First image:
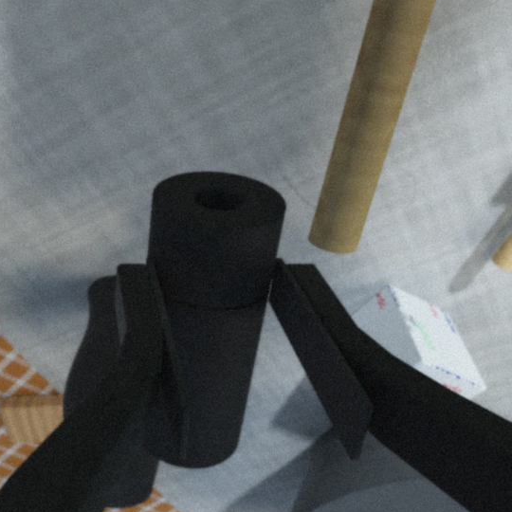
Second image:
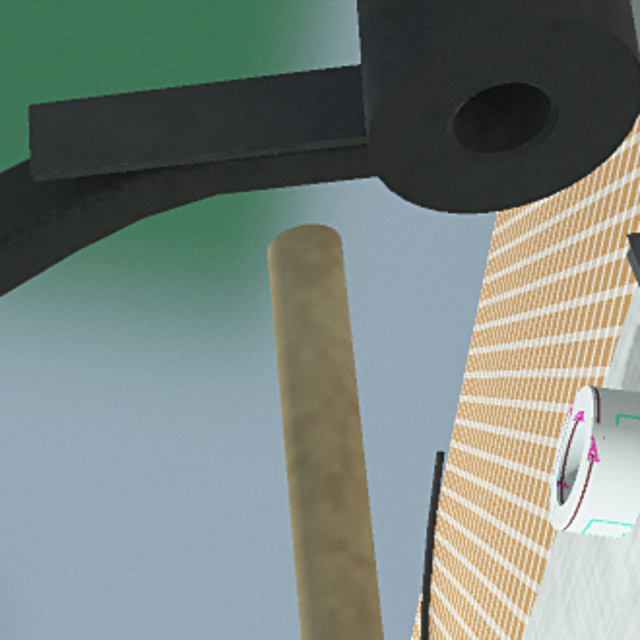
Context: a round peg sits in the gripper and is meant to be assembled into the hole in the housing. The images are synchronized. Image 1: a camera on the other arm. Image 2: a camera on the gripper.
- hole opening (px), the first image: [218, 198]
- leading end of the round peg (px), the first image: [332, 242]
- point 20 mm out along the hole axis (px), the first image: [238, 57]
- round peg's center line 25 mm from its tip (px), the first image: [392, 39]
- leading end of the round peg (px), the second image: [304, 247]
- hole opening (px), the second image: [502, 124]
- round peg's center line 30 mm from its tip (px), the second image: [337, 590]
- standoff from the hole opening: 0.3 mm
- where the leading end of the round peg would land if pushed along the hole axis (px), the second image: [304, 244]
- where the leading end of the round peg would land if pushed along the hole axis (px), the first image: [331, 244]
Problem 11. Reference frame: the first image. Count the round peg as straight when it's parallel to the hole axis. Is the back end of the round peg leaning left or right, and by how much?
Right, 2°
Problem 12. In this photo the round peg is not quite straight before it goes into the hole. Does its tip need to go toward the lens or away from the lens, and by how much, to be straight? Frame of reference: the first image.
Away from the lens, 3°
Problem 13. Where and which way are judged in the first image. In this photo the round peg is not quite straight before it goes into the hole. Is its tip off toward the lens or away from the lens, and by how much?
Toward the lens, 3°
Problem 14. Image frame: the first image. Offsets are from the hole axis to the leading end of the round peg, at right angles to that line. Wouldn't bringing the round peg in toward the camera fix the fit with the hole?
No
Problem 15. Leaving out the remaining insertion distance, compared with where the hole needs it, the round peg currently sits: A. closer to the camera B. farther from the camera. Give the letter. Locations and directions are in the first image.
A
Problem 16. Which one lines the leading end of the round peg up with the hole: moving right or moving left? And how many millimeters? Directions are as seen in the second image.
right, 15.1 mm
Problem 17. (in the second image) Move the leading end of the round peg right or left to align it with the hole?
right
